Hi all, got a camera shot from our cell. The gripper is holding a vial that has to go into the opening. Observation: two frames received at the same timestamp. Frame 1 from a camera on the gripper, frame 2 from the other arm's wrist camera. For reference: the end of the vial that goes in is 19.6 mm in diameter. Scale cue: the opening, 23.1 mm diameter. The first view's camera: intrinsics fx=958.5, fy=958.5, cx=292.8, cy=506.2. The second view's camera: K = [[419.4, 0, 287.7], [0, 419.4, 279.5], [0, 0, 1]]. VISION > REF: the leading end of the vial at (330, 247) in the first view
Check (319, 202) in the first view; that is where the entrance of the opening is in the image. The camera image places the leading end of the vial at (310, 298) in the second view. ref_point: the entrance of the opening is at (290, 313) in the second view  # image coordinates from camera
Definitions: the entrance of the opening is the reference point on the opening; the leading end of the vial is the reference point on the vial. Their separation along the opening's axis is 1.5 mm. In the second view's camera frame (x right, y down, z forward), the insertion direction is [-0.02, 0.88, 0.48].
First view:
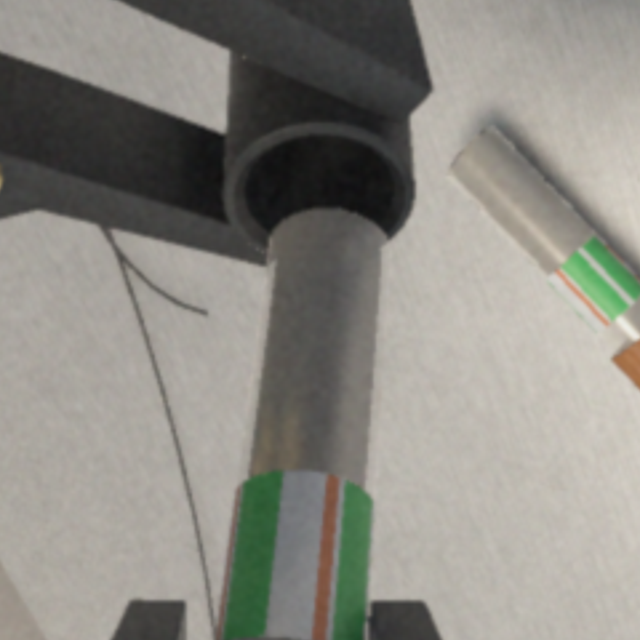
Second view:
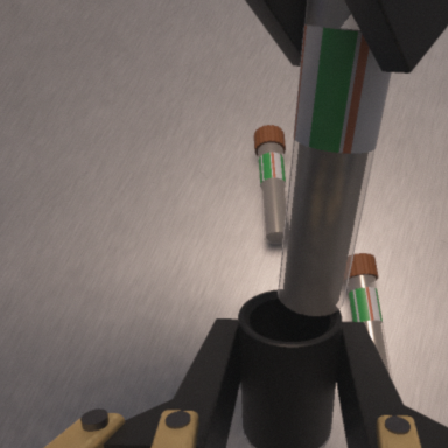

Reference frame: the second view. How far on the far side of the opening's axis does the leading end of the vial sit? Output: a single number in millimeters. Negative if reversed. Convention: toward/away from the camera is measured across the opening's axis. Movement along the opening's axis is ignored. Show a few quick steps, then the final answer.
The second view: tip at (310, 298), opening at (290, 313)
The first view: tip at (330, 247), opening at (319, 202)
Let g be the gap along the axis, d the offset away from the second view's camera, and s the offset to the right in the second view
s ≈ 5.7 mm
In the second view it looks 4.7 mm out along the axis: 0.84 g + 0.54 d - 0.02 s = 4.7
In the first view it looks 1.6 mm across the axis (right is positive): 0.79 d - 0.61 s = 1.6
Solving: g = 1.6 mm, d = 6.4 mm
=> +6.4

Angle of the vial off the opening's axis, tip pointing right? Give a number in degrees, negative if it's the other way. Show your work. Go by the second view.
Tip at (310, 298)
50 mm back along its center line: (337, 121)
If it were straight, that would be at (320, 117)
The difference has a component of 16.8 px right
At about 4.28 px/mm, that's 16.8 / 4.28 = 3.9 mm
Its tail end leans asin(3.9 / 50) = 4° that way, so its tip points left
=> -4

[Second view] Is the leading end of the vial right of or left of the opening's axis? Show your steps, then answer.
Tip at (310, 298), opening at (290, 313)
Gap along the axis ≈ 1.5 mm
Pushed straight in, it lands at (310, 302)
Its miss has a component of 19.6 px right
Scale that way ≈ 3.46 px/mm
Offset = 19.6 / 3.46 = 5.7 mm
=> right

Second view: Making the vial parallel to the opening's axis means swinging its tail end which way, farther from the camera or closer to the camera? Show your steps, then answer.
If it were straight, the vial would be seen about 59° from end-on
It's seen about 56° from end-on
Its tail end leans 59 - 56 = 3° closer to the camera, so its tip points farther from the camera
=> farther

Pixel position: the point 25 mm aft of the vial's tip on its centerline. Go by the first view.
(317, 379)

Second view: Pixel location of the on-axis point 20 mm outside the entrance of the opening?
(292, 249)

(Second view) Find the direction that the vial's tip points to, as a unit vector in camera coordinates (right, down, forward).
[-0.10, 0.84, 0.53]

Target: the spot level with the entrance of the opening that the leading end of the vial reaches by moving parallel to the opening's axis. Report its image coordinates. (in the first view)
(330, 240)

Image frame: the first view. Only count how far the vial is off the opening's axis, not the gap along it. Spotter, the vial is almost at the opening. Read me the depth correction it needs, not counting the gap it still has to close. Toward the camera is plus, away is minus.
+8.4 mm

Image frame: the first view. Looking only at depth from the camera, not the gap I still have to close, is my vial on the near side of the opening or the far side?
It's on the far side.
